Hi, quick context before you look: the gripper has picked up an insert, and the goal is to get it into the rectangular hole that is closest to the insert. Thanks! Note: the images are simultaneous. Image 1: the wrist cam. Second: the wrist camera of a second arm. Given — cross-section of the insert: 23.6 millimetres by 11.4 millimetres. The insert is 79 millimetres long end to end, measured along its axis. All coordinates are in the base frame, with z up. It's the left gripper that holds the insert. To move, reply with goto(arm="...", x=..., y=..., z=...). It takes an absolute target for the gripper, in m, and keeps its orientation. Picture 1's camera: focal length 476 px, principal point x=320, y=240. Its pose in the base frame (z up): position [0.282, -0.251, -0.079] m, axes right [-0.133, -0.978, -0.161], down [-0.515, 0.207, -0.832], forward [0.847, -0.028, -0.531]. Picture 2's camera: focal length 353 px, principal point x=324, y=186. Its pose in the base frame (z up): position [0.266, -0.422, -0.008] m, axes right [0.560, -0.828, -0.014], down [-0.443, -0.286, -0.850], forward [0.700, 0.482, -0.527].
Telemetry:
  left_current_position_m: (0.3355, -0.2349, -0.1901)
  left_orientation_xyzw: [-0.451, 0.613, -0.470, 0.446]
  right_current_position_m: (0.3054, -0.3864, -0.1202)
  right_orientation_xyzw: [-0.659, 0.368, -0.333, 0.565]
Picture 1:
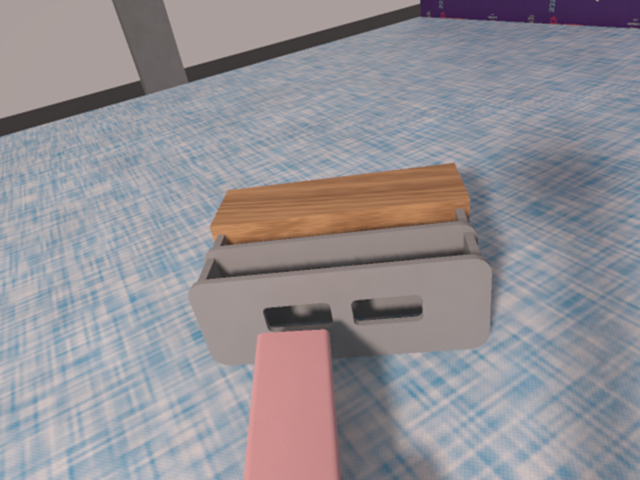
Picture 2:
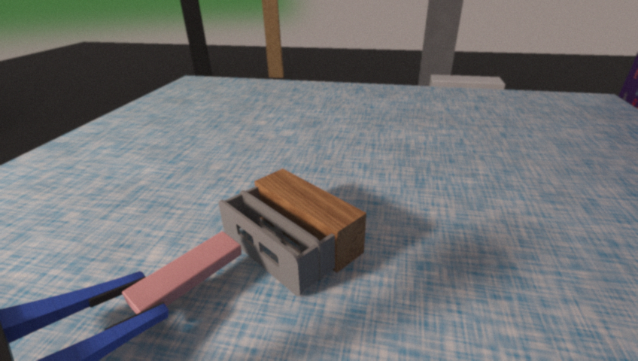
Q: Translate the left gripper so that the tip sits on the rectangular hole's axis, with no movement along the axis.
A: goto(arm="left", x=0.3355, y=-0.2351, z=-0.1901)
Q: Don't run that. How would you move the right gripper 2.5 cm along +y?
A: goto(arm="right", x=0.3054, y=-0.3614, z=-0.1202)
